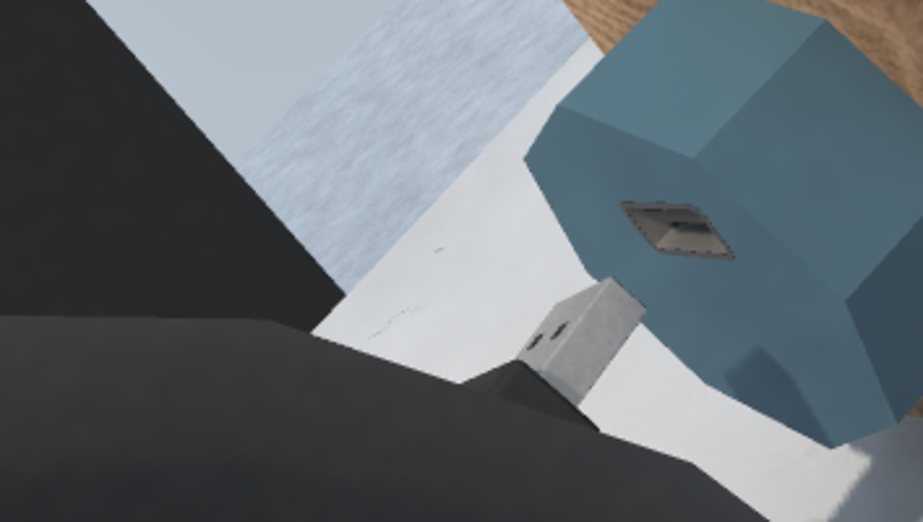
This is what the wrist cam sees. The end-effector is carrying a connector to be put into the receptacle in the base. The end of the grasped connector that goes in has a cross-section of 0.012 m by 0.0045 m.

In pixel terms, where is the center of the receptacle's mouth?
(675, 229)

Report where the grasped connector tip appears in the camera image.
(601, 305)

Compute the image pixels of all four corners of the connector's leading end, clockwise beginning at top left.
(556, 302), (611, 274), (650, 309), (592, 334)

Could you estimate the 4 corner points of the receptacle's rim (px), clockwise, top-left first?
(623, 207), (696, 210), (730, 254), (655, 247)

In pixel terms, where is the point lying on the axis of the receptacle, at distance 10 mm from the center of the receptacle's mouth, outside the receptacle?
(601, 307)

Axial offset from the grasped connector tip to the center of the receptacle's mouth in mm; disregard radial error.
9.7 mm

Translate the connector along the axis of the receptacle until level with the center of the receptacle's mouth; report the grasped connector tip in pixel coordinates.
(673, 229)

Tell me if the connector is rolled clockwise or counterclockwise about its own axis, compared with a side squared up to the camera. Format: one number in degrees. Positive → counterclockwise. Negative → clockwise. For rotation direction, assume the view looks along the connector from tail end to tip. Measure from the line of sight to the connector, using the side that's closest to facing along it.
-12.7

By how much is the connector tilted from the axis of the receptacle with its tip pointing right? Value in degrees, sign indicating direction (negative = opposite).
-6.2

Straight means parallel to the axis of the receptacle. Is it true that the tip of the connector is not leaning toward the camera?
Yes

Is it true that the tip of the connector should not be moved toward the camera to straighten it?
No

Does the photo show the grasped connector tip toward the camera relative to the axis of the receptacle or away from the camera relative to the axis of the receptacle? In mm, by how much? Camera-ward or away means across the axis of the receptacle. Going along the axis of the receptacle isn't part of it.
away, 0.3 mm

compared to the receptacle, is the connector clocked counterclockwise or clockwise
counterclockwise

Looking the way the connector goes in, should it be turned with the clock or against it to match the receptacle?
With it
